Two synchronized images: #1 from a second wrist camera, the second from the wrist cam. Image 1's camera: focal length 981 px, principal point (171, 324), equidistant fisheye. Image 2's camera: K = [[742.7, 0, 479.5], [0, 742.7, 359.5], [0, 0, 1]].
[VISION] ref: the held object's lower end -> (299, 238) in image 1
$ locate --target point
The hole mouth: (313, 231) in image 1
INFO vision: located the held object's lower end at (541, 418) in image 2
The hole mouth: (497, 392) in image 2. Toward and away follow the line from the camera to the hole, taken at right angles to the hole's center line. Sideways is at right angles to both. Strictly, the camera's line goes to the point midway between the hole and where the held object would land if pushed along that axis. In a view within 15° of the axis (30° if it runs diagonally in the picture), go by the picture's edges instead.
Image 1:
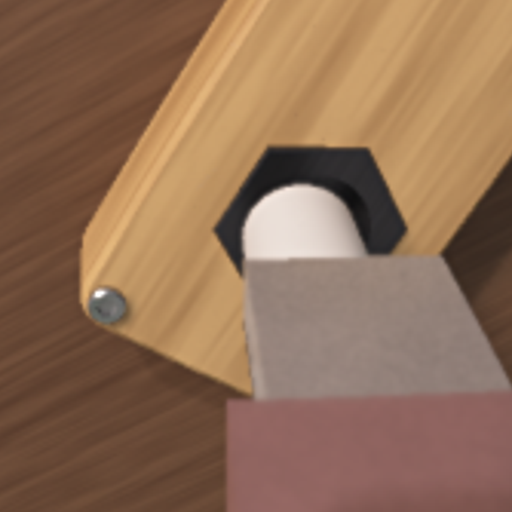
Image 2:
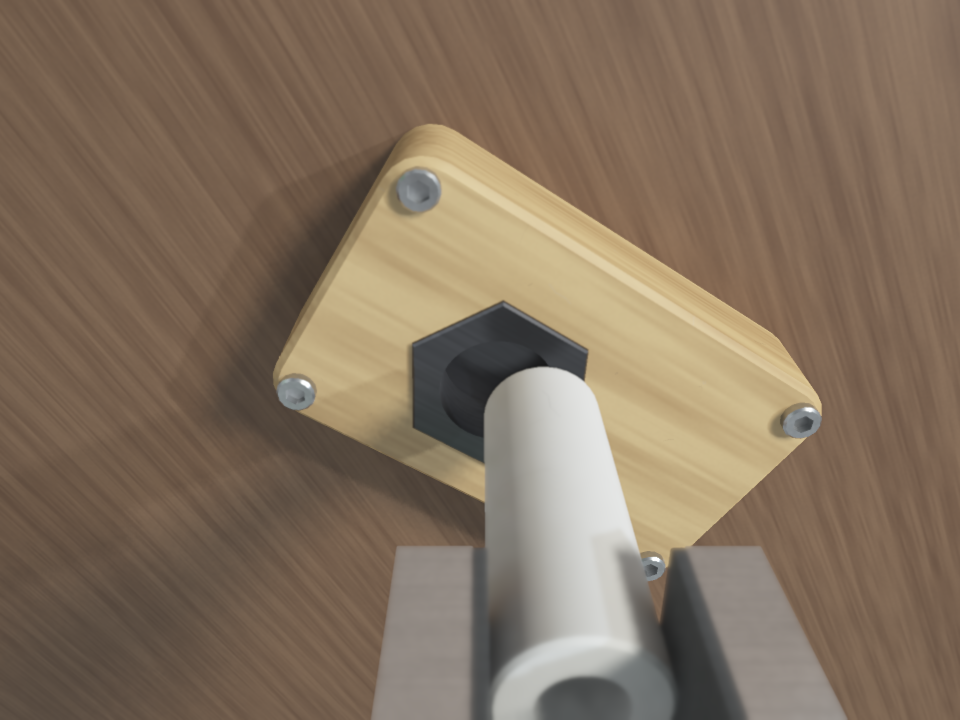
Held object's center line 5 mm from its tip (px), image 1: (303, 251)
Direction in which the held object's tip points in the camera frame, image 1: [0.00, -0.50, 0.87]
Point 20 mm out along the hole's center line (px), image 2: (499, 462)
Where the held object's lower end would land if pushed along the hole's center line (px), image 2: (535, 364)
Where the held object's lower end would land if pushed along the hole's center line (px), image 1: (281, 198)

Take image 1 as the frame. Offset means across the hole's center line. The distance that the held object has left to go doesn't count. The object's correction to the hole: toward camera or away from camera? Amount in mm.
Away from camera, 8 mm.

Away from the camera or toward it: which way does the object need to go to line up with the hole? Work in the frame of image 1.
away

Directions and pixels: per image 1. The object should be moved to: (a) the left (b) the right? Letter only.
b

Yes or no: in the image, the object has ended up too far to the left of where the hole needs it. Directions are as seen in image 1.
Yes

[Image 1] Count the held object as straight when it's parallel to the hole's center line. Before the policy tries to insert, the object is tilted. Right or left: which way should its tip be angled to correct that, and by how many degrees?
Left, 3 degrees

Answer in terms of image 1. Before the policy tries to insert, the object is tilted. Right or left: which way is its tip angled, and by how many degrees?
Right, 3 degrees

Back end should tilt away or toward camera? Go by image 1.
away

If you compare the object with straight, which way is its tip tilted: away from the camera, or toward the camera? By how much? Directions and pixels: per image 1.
Away from the camera, 2 degrees
